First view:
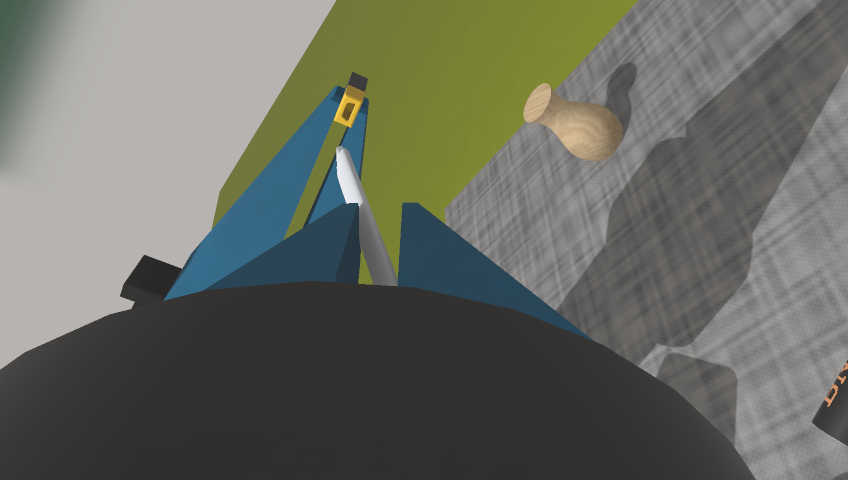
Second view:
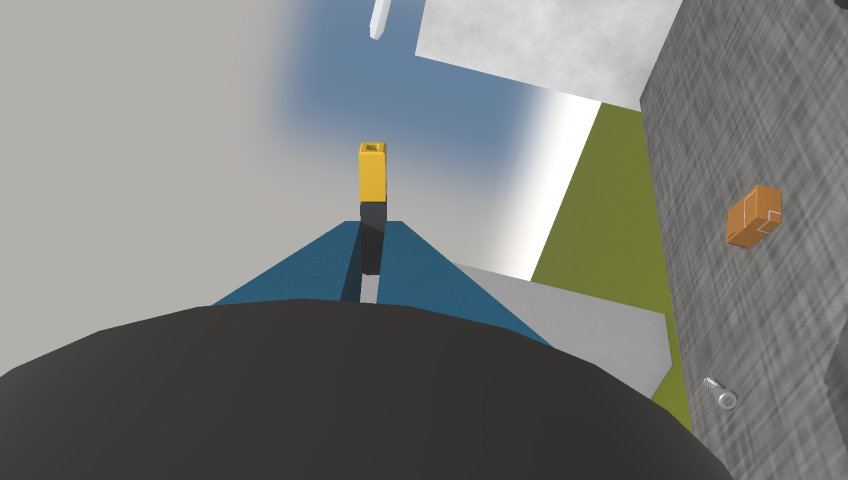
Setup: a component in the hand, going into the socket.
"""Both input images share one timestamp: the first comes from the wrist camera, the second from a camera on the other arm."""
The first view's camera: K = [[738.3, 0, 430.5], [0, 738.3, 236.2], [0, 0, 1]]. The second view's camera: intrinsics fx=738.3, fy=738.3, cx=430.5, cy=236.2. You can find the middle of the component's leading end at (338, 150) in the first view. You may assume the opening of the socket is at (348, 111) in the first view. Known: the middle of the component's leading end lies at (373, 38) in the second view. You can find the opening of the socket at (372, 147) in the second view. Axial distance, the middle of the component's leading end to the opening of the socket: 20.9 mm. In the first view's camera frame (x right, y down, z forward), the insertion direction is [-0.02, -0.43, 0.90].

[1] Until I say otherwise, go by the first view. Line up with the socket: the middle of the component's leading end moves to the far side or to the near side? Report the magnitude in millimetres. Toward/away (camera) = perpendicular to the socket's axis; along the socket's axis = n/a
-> 4 mm to the near side

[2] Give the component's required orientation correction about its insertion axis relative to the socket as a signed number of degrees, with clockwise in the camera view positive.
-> 22°

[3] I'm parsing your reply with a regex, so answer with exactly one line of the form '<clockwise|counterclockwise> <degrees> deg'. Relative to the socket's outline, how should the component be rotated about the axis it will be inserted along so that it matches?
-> clockwise 22 deg

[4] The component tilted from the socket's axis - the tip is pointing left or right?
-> left

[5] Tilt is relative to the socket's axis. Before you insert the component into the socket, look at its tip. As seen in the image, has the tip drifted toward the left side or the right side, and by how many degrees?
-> The left side, 15 degrees

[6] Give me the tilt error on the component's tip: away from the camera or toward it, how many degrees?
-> Toward the camera, 2°
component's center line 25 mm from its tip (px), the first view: (356, 201)
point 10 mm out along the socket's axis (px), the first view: (345, 122)
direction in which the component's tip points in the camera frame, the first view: [-0.26, -0.52, 0.81]
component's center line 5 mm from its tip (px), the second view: (380, 9)
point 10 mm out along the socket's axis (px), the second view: (371, 95)
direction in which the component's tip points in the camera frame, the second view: [-0.27, 0.89, 0.36]
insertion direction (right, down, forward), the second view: [-0.01, 0.93, 0.37]
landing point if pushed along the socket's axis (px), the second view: (375, 152)
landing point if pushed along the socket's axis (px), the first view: (345, 125)

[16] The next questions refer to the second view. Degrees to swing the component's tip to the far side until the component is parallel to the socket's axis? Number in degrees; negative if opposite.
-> -1
